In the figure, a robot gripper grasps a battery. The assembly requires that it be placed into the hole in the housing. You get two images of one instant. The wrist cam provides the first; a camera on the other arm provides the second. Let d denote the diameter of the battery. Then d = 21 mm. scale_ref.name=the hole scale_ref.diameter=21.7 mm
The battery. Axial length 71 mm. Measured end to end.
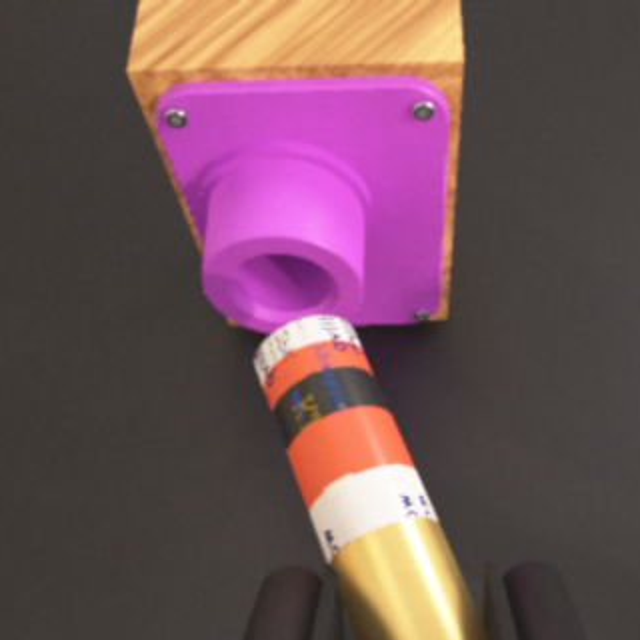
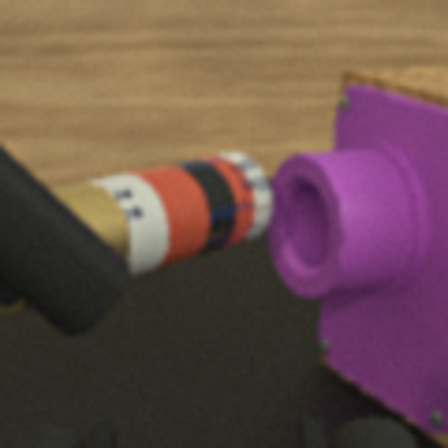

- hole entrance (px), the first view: [283, 290]
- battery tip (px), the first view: [305, 349]
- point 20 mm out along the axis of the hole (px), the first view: [279, 365]
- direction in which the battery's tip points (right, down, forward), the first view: [-0.37, -0.85, 0.37]
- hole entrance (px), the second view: [302, 226]
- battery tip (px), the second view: [236, 196]
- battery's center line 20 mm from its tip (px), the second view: [177, 211]
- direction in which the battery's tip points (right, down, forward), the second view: [0.68, -0.23, 0.70]
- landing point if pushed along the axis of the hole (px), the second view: [321, 188]
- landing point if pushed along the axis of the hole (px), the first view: [308, 255]
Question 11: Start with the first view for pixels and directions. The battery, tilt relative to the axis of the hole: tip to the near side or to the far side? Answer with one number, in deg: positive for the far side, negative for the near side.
4
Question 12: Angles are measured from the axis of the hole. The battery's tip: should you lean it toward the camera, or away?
toward
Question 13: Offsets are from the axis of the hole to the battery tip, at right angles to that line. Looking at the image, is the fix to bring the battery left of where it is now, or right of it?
The fix is to bring it left.
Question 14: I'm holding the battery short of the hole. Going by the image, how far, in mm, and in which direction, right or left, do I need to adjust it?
5.2 mm, left
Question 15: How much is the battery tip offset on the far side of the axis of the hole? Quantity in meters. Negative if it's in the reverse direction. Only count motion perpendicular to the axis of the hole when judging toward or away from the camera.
-0.0129
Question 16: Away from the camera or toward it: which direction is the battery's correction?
Away from the camera.
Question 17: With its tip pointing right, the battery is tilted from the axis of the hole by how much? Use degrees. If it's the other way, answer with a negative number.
-20
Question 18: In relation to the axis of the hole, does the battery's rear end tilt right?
yes
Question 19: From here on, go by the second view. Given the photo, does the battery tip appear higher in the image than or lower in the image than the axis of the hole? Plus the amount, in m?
0.0089 m higher
